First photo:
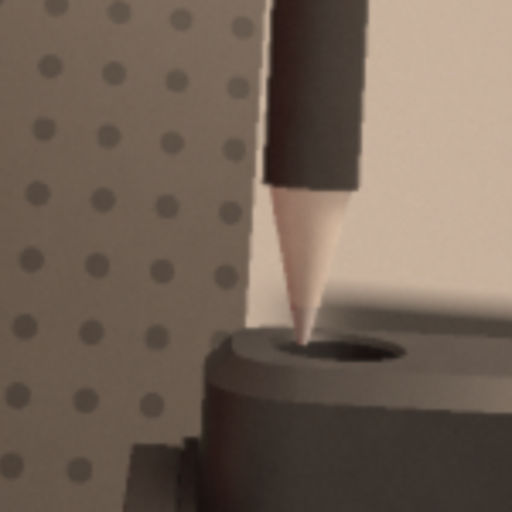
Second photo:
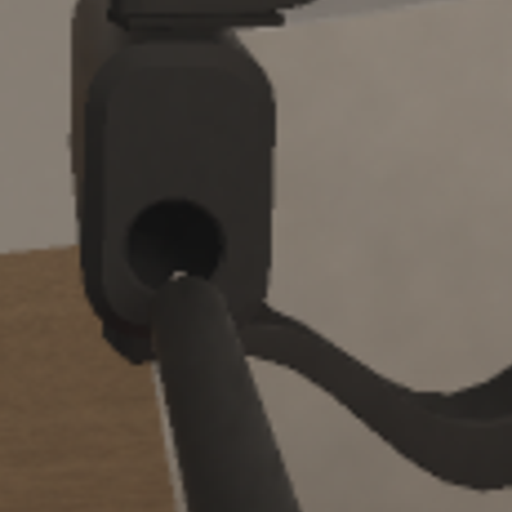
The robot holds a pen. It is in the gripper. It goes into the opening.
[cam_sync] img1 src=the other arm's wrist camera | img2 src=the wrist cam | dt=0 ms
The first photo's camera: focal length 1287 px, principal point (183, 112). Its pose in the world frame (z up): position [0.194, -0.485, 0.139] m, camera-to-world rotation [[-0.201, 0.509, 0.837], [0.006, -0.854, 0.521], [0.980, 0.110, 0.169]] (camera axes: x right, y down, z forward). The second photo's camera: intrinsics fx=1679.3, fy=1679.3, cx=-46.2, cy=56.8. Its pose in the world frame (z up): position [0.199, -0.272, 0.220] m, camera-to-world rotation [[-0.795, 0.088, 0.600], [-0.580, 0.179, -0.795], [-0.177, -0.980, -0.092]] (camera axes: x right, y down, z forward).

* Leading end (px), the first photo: (302, 343)
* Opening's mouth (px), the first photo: (336, 346)
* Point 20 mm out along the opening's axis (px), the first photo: (348, 127)
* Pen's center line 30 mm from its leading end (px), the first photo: (319, 14)
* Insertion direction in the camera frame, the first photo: [-0.05, 1.00, 0.02]
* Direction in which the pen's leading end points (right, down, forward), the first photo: [-0.05, 1.00, 0.02]
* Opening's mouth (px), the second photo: (174, 249)
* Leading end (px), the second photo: (177, 275)
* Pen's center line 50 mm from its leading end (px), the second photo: (223, 440)
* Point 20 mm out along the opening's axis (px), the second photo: (189, 301)
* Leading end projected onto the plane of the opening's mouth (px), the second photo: (176, 275)
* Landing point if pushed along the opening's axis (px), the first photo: (302, 345)
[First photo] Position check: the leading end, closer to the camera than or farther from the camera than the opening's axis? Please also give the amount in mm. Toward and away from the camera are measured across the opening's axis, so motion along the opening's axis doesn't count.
Closer, 0.7 mm
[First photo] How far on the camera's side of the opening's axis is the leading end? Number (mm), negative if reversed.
0.7
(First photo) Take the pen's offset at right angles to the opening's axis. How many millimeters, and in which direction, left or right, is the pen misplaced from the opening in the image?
3.1 mm, left
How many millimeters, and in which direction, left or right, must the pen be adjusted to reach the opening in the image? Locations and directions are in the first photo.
3.1 mm, right
